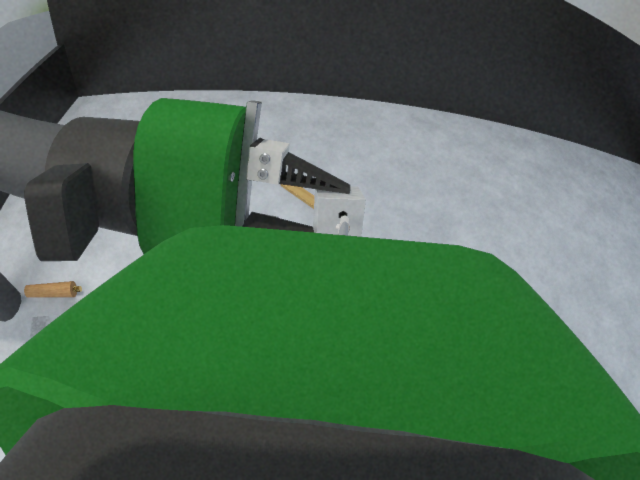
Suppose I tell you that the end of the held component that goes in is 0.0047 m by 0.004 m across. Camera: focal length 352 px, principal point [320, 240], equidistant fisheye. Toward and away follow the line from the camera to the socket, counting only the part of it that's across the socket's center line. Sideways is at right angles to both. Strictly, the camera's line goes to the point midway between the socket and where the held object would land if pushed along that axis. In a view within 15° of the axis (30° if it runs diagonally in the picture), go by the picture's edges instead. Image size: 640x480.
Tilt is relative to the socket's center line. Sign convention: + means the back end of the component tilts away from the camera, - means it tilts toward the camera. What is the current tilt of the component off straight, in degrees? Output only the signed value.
-13
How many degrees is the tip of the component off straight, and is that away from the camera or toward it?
13°, away from the camera
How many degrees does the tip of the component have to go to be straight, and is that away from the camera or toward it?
13°, toward the camera
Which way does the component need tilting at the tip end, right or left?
Left
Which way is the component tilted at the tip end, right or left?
Right
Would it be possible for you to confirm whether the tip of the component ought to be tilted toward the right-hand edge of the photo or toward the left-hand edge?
It ought to be tilted toward the left-hand edge.
